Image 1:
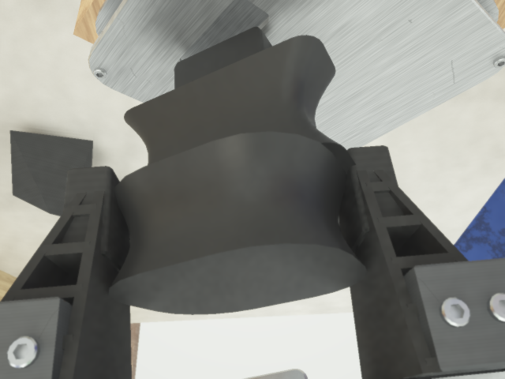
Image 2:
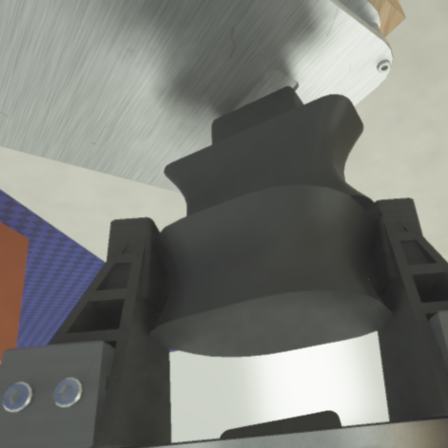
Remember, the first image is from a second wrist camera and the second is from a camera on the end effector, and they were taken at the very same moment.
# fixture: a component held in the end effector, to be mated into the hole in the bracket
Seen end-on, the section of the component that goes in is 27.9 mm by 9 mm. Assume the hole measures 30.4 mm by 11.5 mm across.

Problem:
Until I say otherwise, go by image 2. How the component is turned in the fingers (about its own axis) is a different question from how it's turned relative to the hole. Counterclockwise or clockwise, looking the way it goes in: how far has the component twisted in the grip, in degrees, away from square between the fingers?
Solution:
counterclockwise, 27 degrees
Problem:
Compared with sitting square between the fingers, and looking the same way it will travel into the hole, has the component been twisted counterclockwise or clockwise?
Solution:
counterclockwise
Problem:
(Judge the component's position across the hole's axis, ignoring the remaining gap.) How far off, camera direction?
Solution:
2.0 mm too close to the camera.
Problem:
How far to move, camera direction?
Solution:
2.0 mm away from the camera.
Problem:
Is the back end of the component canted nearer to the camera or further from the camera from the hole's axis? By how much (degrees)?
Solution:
nearer, 1°
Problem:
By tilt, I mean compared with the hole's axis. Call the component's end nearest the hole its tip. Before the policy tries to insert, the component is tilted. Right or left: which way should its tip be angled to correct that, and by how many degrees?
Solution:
Left, 4 degrees
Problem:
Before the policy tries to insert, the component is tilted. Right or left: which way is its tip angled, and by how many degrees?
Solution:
Right, 4 degrees
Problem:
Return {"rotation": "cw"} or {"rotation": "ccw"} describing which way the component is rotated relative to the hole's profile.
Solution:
{"rotation": "cw"}
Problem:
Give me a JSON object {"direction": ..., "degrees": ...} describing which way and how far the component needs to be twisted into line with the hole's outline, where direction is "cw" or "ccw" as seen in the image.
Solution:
{"direction": "ccw", "degrees": 23}
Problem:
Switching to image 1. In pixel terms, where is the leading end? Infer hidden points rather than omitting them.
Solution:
(222, 54)
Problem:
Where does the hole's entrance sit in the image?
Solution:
(222, 41)
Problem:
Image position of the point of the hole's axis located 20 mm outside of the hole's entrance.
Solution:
(221, 97)
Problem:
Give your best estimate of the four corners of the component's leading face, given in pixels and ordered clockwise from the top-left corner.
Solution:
(174, 63), (257, 25), (271, 45), (191, 80)
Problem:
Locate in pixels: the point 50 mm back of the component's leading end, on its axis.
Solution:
(235, 217)
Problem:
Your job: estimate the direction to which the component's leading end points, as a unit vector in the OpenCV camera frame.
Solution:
[-0.09, -0.89, 0.45]
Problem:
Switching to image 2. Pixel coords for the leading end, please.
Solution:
(256, 112)
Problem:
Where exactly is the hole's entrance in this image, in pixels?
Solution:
(255, 109)
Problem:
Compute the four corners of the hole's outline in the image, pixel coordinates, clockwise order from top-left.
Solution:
(271, 67), (302, 84), (243, 143), (213, 132)
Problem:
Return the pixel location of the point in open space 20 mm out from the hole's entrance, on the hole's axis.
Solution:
(264, 162)
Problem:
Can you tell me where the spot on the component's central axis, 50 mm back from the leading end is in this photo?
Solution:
(268, 266)
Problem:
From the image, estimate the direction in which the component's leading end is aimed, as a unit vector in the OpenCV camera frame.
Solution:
[-0.09, -0.89, 0.45]
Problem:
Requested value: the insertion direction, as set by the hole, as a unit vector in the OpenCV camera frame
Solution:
[-0.16, -0.89, 0.43]
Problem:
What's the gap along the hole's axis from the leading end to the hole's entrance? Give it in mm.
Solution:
3.1 mm
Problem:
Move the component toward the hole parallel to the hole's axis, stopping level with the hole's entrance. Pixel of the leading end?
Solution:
(255, 104)
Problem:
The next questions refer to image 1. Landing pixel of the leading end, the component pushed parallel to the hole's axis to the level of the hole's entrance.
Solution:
(222, 46)
